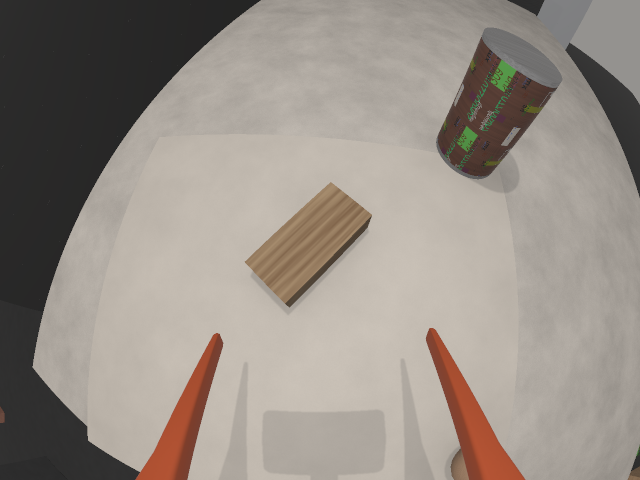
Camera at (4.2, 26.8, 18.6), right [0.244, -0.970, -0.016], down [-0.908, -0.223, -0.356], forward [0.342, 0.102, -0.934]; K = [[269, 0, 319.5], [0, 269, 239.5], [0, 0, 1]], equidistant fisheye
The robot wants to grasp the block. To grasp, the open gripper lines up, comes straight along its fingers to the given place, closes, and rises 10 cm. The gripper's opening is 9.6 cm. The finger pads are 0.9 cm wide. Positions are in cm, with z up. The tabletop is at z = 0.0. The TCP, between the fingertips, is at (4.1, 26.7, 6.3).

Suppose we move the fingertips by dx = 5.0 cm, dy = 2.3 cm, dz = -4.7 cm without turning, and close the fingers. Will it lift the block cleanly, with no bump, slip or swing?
Yes

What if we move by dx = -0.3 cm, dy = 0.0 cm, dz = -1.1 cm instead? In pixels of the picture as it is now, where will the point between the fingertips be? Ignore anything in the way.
(322, 346)

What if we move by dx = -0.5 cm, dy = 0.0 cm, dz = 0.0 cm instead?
(322, 350)
